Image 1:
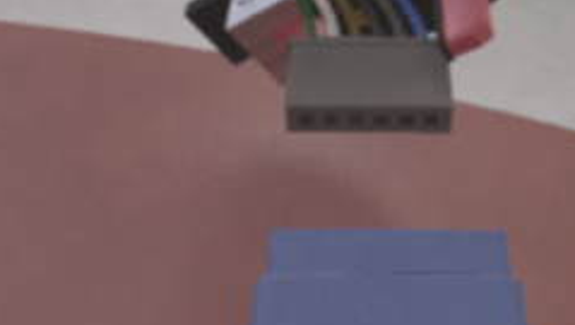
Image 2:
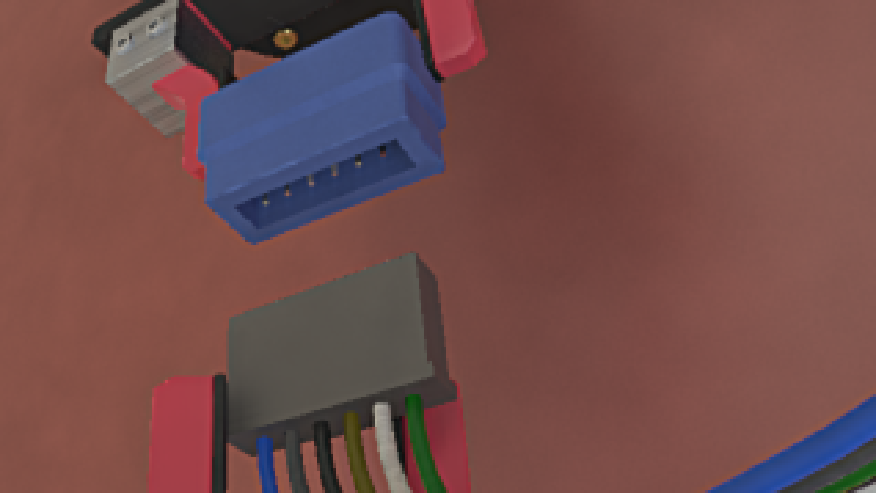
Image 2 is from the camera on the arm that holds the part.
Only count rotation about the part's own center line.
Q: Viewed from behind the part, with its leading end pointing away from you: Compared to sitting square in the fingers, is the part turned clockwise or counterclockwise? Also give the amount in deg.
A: counterclockwise, 32 deg
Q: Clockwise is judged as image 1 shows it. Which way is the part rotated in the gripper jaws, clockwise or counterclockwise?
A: clockwise
